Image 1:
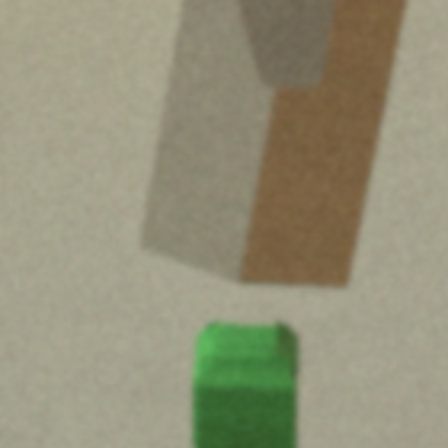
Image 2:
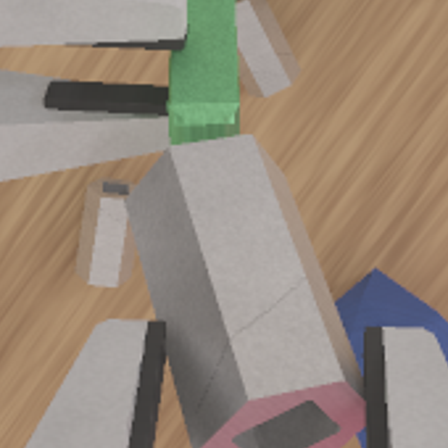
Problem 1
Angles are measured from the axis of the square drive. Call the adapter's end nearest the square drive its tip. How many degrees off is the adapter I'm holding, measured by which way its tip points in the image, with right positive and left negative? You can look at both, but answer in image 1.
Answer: -10°
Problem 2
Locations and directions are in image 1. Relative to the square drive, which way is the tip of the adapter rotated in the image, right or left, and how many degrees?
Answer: Left, 10 degrees
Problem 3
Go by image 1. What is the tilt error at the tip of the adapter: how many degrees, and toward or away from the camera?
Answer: 14° toward the camera
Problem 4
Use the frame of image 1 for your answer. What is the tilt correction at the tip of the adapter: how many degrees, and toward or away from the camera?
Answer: 14° away from the camera
